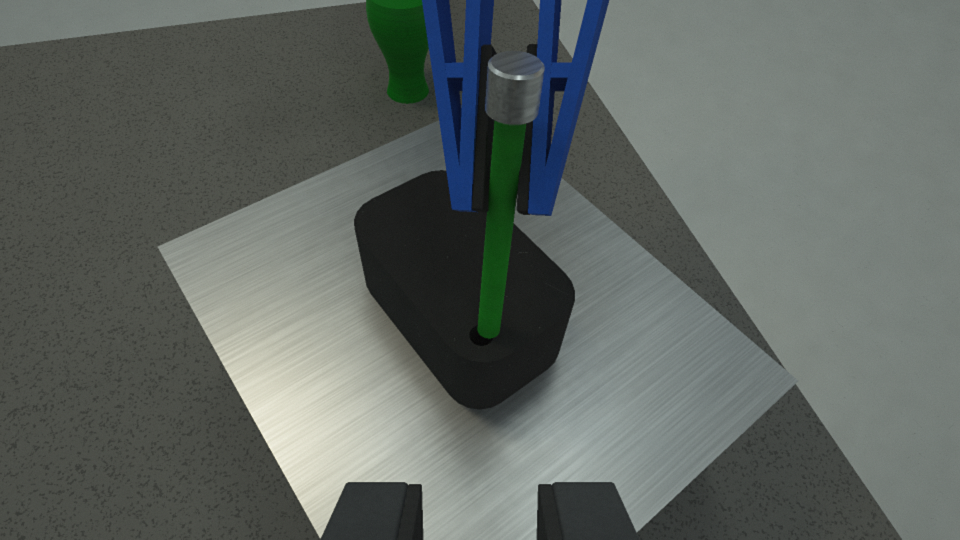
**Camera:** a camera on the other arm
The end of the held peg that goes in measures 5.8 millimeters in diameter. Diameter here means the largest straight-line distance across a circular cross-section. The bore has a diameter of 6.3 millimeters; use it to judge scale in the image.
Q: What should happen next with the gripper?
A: Tilt the held peg's upper end 6° toward the camera, pivoting on its bottom. Shift the held peg 2 mm left and 2 mm toward the camera. Then guide it straight in.
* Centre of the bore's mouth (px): x=481, y=335
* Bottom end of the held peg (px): x=488, y=329
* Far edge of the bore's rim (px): x=482, y=324
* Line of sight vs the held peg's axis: 37°
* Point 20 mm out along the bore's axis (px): x=484, y=290
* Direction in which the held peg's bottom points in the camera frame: [-0.05, 0.68, 0.73]
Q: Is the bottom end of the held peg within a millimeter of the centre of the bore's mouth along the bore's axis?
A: Yes
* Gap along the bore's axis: 0 mm
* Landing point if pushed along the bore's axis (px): x=488, y=330
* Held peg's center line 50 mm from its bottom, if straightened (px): x=501, y=192
